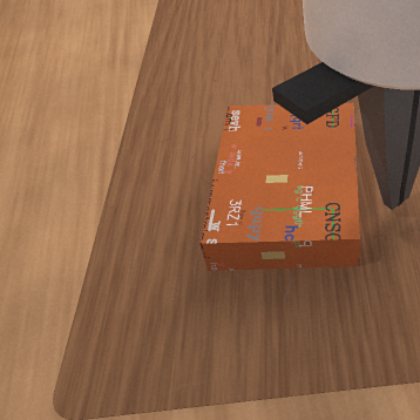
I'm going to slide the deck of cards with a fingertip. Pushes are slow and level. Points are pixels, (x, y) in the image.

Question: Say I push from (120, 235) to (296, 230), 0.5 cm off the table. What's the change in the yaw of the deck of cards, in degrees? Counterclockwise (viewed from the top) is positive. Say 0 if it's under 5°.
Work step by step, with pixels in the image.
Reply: In the image, it goes mostly right.
The center of mass is at (287, 178). Projected to the push's height, it's at (288, 184).
The push's line passes below the center of mass.
Pushing right, below the center of mass, turns it counterclockwise.
Answer: 37
